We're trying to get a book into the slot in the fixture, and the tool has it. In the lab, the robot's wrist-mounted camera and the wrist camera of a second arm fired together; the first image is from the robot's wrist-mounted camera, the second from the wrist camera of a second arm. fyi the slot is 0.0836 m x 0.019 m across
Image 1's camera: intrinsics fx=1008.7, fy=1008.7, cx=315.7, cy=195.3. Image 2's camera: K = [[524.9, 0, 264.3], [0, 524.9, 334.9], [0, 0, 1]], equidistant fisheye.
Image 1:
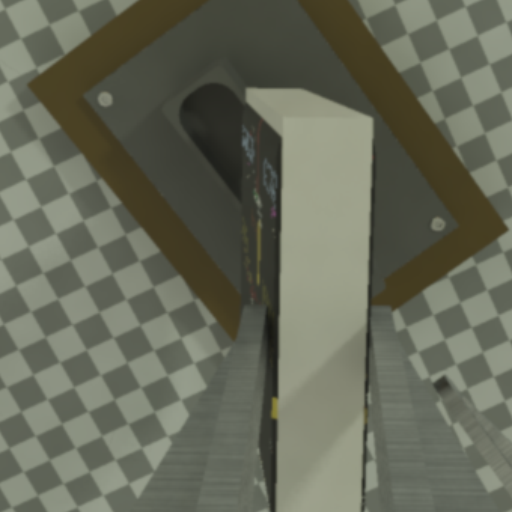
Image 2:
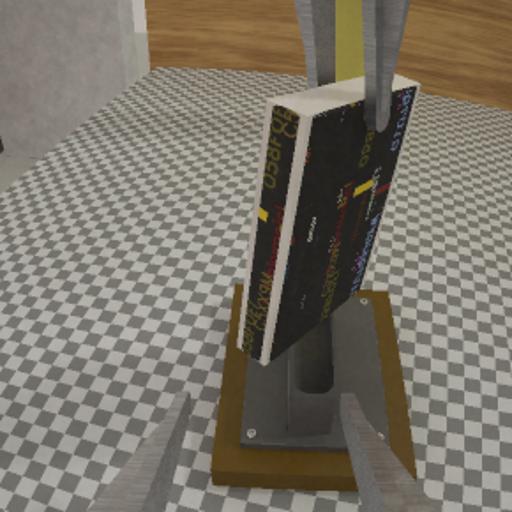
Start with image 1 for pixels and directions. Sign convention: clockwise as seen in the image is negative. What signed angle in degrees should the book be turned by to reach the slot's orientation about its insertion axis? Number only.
37.6
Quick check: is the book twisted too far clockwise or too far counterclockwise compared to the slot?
clockwise
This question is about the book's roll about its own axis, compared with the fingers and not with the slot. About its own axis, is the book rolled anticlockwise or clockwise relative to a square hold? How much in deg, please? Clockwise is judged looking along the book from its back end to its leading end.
0.8° clockwise
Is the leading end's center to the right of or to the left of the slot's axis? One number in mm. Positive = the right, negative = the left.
-1.7
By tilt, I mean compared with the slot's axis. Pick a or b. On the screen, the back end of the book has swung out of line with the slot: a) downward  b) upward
b
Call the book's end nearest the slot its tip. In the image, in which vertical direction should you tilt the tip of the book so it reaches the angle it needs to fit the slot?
Up
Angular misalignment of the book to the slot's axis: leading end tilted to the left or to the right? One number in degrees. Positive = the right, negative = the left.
-4.0
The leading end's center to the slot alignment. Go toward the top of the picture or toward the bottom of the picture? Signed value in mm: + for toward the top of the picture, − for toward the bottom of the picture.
5.6
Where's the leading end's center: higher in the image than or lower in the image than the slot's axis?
Lower
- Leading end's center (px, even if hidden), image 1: (272, 229)
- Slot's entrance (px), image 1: (276, 200)
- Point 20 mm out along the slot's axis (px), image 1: (278, 216)
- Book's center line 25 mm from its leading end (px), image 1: (279, 246)
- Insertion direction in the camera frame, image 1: [-0.06, -0.23, 0.97]
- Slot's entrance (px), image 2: (312, 328)
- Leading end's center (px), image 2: (305, 313)
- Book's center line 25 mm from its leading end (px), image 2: (314, 273)
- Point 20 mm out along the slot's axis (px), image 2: (316, 299)
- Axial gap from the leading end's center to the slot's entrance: 13.7 mm
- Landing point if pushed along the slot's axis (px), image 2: (303, 333)
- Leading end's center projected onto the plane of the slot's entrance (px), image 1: (271, 218)
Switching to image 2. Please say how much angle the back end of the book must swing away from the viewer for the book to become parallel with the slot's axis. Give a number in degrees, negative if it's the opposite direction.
-1.8
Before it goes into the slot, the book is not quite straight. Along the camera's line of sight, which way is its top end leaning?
Away from the camera
